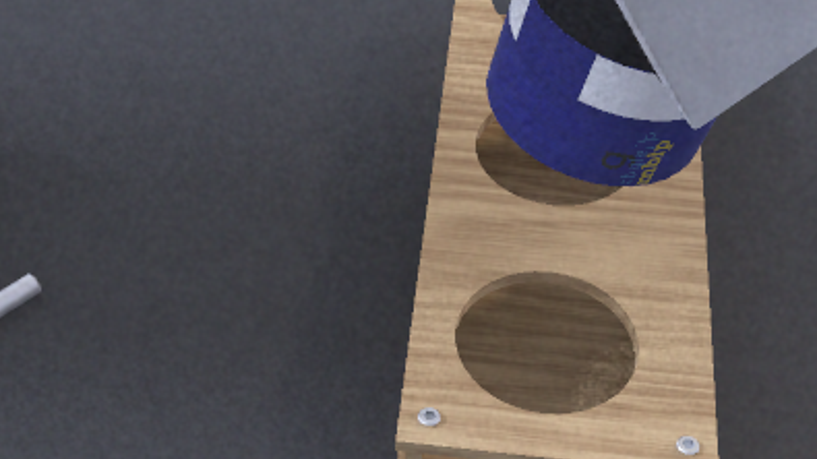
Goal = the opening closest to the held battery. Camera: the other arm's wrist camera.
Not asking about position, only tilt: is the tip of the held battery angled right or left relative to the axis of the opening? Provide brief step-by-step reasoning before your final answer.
Tip at (593, 106)
10 mm back along its center line: (618, 49)
If it were straight, that would be at (607, 47)
The difference has a component of 11.4 px right
At about 7.23 px/mm, that's 11.4 / 7.23 = 1.6 mm
Its upper end leans asin(1.6 / 10) = 9° that way, so its tip points left
Final answer: left
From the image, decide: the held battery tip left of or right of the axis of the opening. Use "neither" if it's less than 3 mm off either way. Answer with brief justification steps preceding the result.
Tip at (593, 106), opening at (546, 339)
Gap along the axis ≈ 54.6 mm
Pushed straight in, it lands at (537, 341)
Its miss has a component of 8.0 px left
Scale that way ≈ 5.28 px/mm
Offset = 8.0 / 5.28 = 1.5 mm
Final answer: neither
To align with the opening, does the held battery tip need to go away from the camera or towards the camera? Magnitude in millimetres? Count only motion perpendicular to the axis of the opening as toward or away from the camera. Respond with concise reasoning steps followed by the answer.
Tip at (593, 106), opening at (546, 339)
Gap along the axis ≈ 54.6 mm
Pushed straight in, it lands at (537, 341)
Its miss has a component of 3.7 px towards the camera
Scale that way ≈ 4.03 px/mm
Offset = 3.7 / 4.03 = 0.9 mm
Final answer: away, 0.9 mm
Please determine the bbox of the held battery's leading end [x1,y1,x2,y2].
[485, 31, 699, 188]
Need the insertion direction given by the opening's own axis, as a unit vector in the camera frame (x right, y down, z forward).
[0.00, 0.53, 0.85]
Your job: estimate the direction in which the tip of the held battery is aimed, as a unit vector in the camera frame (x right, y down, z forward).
[-0.15, 0.49, 0.86]
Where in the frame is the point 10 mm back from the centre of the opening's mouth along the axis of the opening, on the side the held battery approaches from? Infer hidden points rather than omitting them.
(555, 304)
